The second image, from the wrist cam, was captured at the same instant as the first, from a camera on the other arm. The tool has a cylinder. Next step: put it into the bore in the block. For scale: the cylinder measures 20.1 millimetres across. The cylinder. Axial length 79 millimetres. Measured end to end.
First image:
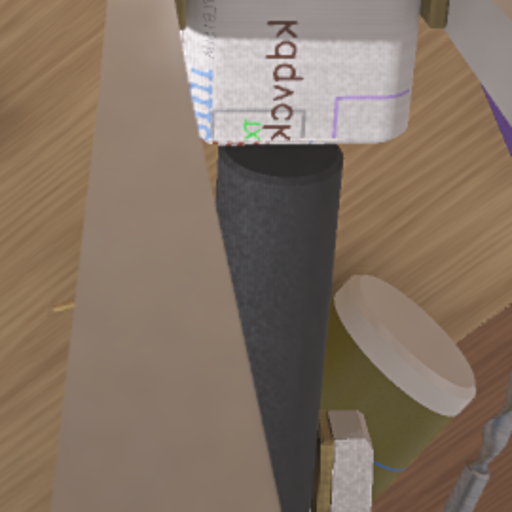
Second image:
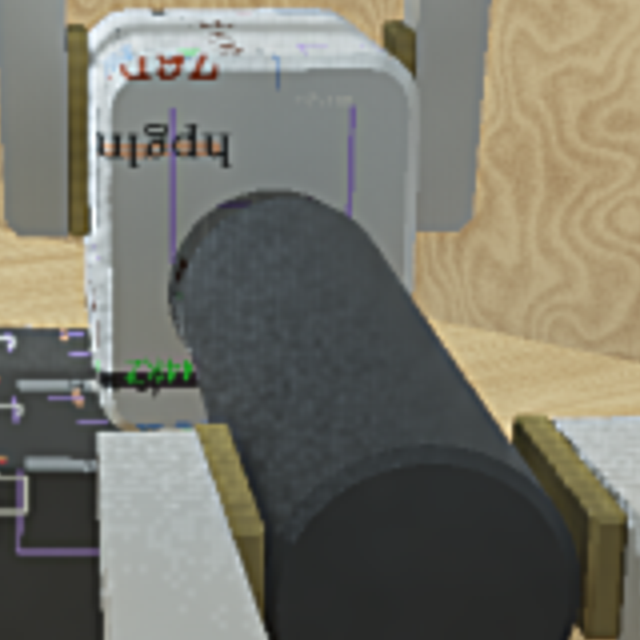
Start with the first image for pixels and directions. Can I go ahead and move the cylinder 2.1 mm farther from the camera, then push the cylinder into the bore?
Yes. It's already straight, so go ahead.
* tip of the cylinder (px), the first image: x=280, y=147
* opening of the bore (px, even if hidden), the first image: x=283, y=72
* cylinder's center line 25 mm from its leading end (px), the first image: x=271, y=276
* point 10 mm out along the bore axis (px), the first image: x=279, y=128
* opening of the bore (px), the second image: x=270, y=291
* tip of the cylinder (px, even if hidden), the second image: x=285, y=299
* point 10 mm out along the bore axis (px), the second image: x=282, y=315
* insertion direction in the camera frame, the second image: [-0.05, -0.32, 0.94]
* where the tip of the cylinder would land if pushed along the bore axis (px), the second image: x=270, y=270
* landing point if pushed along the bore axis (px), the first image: x=284, y=78
